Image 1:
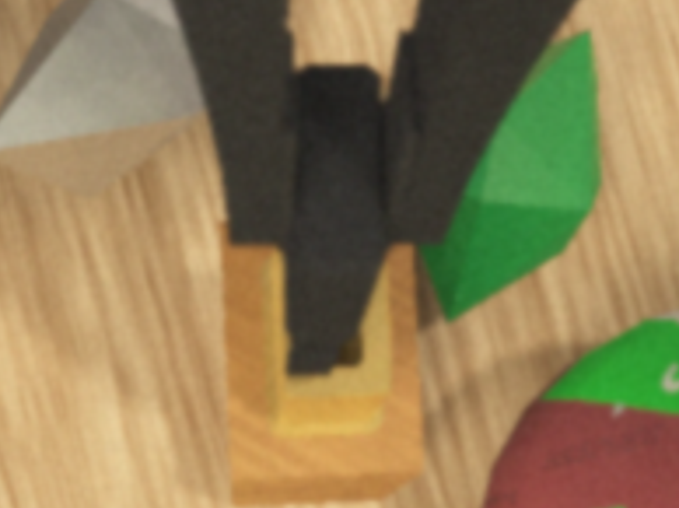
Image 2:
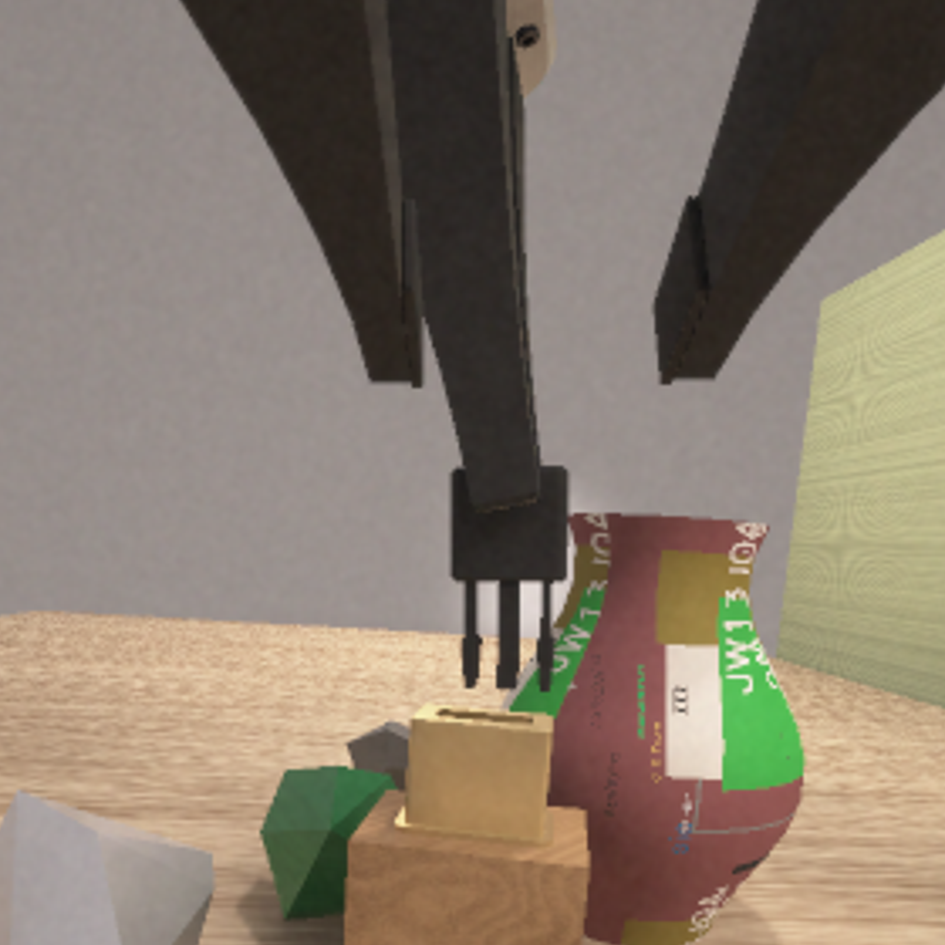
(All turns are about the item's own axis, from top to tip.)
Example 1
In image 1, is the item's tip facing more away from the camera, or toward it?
away
